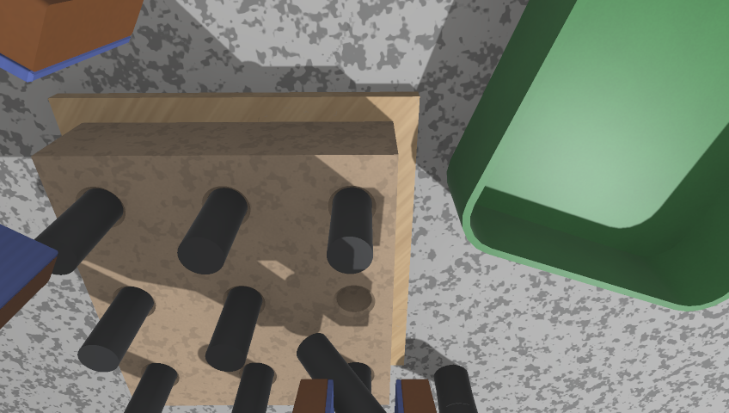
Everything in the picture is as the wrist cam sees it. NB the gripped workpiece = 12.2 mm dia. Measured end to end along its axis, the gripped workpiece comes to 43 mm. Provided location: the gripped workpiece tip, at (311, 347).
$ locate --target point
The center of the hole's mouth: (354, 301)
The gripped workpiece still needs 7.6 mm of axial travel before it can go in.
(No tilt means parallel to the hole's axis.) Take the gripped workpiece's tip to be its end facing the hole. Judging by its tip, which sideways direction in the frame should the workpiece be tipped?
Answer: Right

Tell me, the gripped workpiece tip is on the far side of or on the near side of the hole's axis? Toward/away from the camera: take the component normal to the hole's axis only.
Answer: far side

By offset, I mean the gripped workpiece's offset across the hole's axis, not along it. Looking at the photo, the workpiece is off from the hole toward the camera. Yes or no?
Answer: No

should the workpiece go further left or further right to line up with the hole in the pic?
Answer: further right

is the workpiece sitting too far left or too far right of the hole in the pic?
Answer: too far left
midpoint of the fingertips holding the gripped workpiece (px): (364, 405)
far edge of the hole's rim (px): (352, 314)
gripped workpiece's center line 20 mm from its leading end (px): (341, 387)
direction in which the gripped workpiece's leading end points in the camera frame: [-0.57, -0.43, 0.70]
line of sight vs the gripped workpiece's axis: 53°
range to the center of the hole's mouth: 16.2 cm
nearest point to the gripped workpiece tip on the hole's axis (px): (353, 317)
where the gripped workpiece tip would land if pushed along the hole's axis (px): (313, 330)
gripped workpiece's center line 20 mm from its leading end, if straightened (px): (305, 396)
